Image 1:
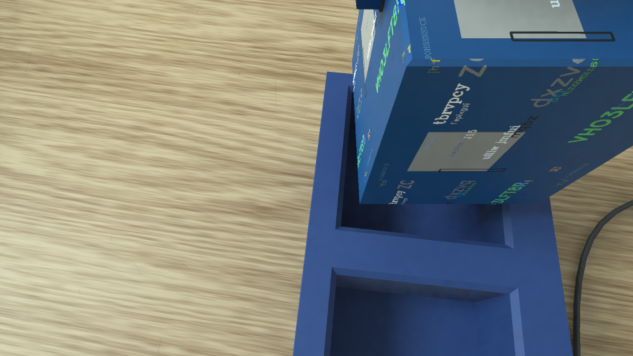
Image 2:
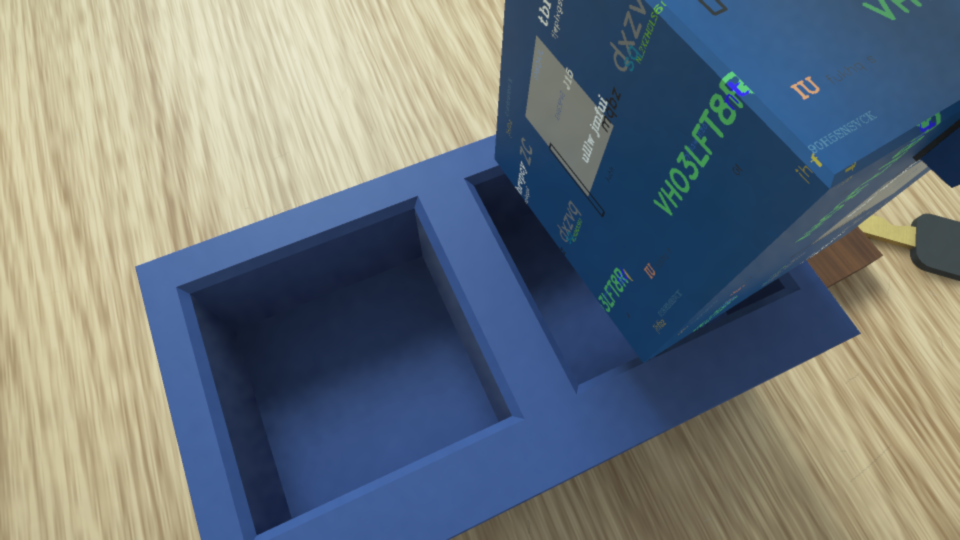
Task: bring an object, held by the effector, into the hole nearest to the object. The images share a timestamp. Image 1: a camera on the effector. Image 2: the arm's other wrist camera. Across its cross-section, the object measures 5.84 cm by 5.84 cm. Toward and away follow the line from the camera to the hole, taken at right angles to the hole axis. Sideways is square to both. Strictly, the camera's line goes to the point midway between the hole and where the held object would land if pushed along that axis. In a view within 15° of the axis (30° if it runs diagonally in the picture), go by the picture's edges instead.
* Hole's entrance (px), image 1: (423, 159)
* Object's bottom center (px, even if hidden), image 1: (436, 127)
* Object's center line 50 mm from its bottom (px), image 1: (499, 18)
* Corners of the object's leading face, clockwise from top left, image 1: (354, 64), (499, 64), (533, 202), (361, 202)
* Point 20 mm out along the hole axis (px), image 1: (439, 133)
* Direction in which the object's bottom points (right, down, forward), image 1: [-0.01, 0.40, 0.92]
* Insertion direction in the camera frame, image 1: [-0.01, 0.40, 0.92]
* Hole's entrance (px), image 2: (625, 231)
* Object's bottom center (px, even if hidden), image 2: (664, 197)
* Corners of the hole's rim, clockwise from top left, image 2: (473, 181), (662, 109), (789, 285), (580, 383)
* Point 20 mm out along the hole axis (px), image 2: (648, 190)
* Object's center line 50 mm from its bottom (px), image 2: (763, 30)
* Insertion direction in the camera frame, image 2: [-0.02, 0.40, 0.92]
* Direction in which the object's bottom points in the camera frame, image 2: [-0.02, 0.41, 0.91]
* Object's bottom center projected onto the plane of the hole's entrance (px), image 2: (647, 225)
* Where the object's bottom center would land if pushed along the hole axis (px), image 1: (425, 146)
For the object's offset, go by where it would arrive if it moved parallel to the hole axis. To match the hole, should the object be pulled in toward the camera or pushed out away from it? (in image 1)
Pulled in
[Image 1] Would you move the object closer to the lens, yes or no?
Yes
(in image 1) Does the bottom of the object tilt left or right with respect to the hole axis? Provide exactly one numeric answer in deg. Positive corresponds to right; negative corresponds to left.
+0.3
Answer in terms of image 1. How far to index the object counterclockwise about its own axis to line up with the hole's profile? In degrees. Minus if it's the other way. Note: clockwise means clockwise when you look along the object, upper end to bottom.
-6.5
